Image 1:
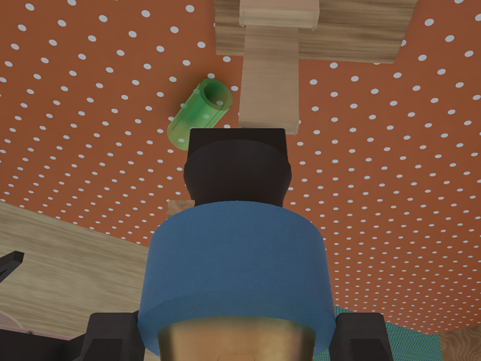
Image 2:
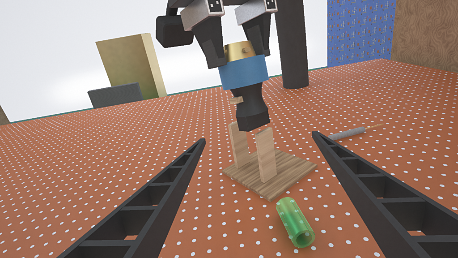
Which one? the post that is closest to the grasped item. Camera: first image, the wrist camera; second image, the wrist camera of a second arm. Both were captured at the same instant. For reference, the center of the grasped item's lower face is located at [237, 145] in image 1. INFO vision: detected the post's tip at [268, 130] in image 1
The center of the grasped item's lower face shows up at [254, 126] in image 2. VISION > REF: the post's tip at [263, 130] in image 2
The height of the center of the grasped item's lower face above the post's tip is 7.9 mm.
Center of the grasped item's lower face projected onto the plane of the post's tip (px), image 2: [255, 133]
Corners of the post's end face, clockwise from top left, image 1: [238, 124], [298, 127], [296, 136], [238, 133]
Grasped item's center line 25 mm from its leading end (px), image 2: [249, 103]
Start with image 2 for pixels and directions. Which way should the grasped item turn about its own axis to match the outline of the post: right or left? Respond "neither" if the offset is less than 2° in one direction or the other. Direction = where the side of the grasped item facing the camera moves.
neither
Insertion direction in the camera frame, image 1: [0.06, -0.84, 0.54]
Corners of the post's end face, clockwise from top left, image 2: [254, 133], [268, 126], [272, 127], [258, 134]
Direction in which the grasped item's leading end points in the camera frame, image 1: [0.00, -0.73, 0.68]
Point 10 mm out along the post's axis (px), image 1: [267, 153]
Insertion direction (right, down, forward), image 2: [0.16, 0.90, 0.39]
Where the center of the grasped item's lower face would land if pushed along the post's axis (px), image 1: [239, 126]
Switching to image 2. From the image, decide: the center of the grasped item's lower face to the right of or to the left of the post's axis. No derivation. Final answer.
Left
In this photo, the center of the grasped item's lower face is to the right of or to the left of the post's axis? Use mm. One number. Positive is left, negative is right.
8.4
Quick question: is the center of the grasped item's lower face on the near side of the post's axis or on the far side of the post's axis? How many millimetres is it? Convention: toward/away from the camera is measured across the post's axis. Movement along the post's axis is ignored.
5.8 mm to the near side
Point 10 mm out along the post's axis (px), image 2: [262, 121]
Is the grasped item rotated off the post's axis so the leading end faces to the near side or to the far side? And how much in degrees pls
10° to the near side
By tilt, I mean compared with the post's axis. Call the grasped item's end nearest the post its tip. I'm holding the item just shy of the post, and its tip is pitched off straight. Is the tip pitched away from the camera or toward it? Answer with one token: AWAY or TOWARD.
TOWARD
